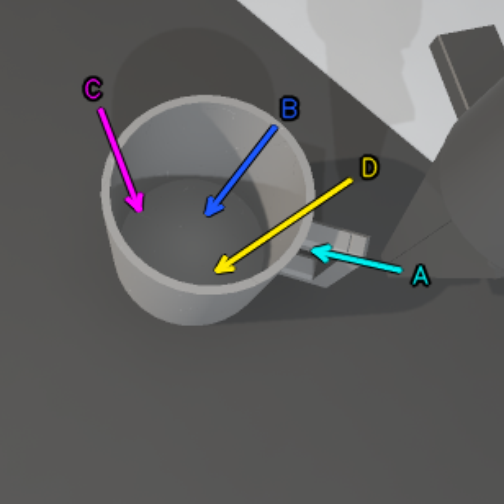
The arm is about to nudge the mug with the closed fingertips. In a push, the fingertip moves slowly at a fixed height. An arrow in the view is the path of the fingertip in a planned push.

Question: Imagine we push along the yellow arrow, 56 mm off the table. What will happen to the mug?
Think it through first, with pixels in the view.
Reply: The push goes from (350, 180) to (217, 270).
In the view, it goes mostly left.
The center of mass is at (208, 231). Projected to the push's height, it's at (213, 217).
The push's line passes below the center of mass.
Pushing left, below the center of mass, turns it clockwise.
Answer: It slides, and turns clockwise by about 20° (seen from above).
